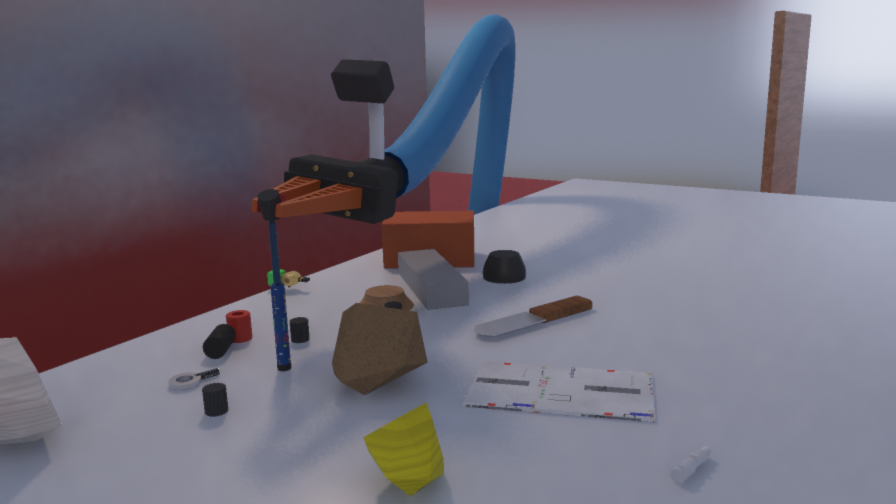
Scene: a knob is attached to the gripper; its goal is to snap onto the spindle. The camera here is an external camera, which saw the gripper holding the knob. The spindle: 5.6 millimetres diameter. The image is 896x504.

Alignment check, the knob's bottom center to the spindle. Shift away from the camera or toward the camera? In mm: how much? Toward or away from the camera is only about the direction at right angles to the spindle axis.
Unclear from this view: probably between 5 mm toward and 11 mm away. I'd look again from closer, or from another side.

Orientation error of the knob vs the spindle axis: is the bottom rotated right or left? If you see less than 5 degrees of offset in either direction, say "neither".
Right

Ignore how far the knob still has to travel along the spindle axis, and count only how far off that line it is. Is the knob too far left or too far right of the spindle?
right

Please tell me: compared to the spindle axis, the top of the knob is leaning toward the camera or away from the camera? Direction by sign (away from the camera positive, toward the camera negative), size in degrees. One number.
-22

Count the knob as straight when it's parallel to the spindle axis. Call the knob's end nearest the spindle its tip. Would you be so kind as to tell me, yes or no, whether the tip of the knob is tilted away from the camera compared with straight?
Yes

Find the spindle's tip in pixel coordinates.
(271, 221)

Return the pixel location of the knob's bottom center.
(273, 214)

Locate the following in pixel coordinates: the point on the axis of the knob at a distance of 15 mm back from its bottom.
(269, 198)

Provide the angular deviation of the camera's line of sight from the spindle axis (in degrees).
78 degrees

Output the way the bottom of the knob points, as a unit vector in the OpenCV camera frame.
[0.09, 0.78, 0.62]

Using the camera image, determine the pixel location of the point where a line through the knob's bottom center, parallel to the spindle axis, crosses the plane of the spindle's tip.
(274, 220)

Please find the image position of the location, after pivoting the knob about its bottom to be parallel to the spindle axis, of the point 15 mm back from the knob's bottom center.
(272, 195)
